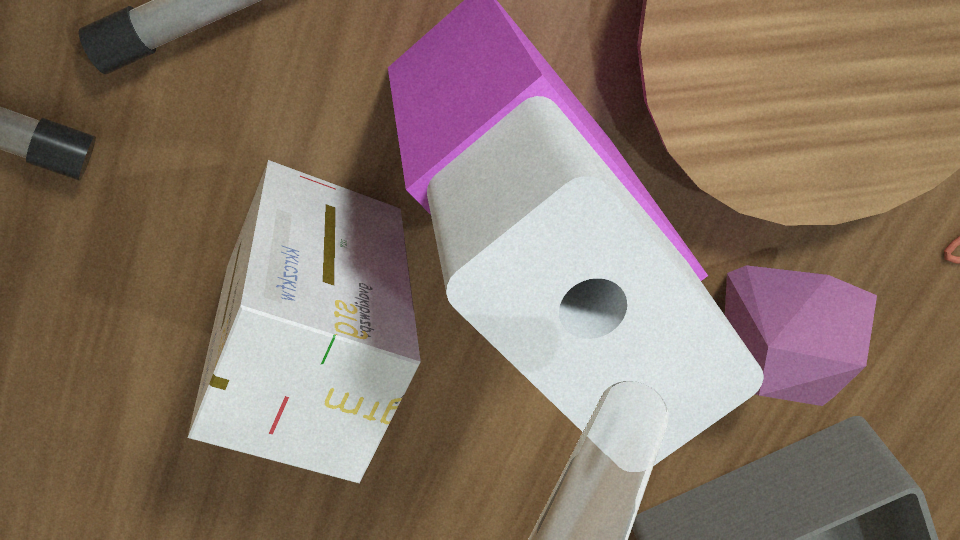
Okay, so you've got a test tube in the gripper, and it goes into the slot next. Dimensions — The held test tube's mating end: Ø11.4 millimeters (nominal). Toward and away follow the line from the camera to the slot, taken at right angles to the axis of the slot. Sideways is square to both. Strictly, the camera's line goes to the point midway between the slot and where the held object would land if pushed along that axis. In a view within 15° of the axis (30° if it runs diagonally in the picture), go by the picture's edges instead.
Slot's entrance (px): (593, 309)
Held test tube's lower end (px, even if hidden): (634, 410)
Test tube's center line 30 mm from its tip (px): (589, 515)
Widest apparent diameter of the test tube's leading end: 65 px
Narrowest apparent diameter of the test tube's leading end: 55 px
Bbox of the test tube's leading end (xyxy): [602, 381, 666, 438]
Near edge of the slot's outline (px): (580, 282)
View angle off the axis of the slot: 33.6°
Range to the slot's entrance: 16.8 cm
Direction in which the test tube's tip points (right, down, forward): [0.33, -0.33, 0.88]
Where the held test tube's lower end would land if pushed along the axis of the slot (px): (601, 338)

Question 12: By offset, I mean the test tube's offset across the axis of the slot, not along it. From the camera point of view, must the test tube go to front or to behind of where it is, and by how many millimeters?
To front, 6.5 mm

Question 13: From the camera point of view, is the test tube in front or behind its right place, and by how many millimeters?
Behind, 6.5 mm

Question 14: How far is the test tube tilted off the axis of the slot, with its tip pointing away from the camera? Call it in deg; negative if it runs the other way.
18.8

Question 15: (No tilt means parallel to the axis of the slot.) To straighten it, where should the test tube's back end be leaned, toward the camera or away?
It should be leaned away from the camera.

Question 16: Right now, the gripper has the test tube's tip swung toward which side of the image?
Right

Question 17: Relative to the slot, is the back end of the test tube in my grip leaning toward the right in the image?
No
